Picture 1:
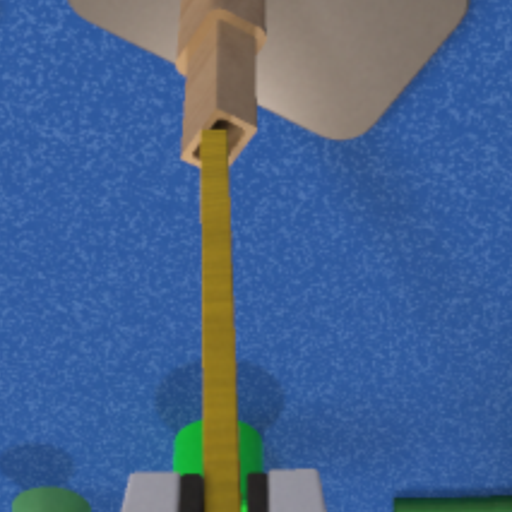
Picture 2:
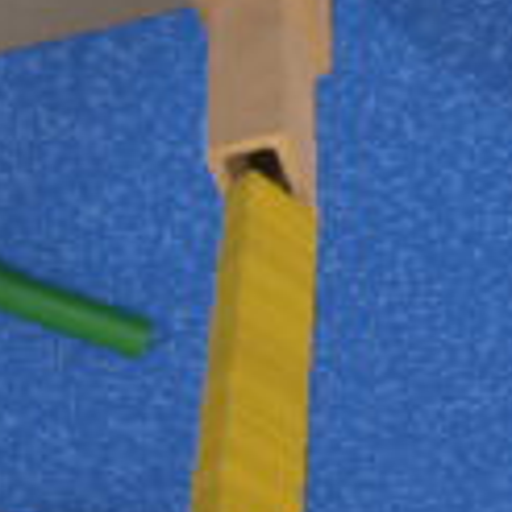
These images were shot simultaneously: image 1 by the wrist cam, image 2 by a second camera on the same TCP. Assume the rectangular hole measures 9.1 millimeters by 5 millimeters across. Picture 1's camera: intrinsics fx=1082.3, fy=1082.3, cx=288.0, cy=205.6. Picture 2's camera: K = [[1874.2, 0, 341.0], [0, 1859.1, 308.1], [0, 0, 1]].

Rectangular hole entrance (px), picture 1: [218, 143]
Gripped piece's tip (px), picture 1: [214, 149]
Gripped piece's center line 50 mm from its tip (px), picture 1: [220, 404]
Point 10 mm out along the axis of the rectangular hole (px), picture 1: [217, 182]
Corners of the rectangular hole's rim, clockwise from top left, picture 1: [219, 118], [246, 131], [218, 168], [191, 156]
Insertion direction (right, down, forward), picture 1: [-0.03, -0.66, 0.75]
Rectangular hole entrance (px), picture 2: [261, 189]
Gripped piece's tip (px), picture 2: [270, 206]
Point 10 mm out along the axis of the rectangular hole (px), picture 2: [261, 258]
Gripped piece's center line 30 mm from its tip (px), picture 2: [251, 436]
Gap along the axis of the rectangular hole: 2.4 mm
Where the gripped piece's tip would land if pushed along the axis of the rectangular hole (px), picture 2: [270, 189]
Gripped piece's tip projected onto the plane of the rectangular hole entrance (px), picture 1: [215, 140]

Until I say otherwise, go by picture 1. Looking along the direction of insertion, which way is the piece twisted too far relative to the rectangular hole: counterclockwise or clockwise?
counterclockwise

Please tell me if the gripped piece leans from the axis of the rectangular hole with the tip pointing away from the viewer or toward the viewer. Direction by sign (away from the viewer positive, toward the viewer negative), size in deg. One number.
-2.5

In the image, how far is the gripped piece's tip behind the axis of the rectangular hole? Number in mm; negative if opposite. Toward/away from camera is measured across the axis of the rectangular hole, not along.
-0.6

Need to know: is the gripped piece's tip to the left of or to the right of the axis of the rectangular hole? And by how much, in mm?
Left, 0.6 mm

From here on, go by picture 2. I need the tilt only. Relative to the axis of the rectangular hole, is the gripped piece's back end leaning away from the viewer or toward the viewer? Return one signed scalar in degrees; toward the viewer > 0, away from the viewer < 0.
0.5
